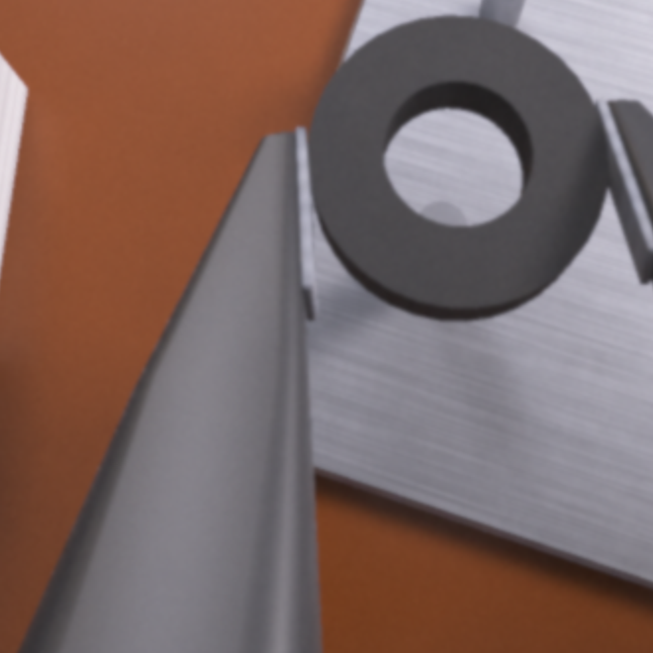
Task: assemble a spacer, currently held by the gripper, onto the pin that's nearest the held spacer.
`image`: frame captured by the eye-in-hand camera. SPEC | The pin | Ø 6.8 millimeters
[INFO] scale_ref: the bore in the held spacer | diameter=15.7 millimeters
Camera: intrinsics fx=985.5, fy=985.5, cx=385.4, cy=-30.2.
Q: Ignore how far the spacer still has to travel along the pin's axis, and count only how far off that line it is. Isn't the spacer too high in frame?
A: Yes
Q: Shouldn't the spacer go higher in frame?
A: No
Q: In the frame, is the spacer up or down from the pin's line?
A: It's up from the line in the frame.
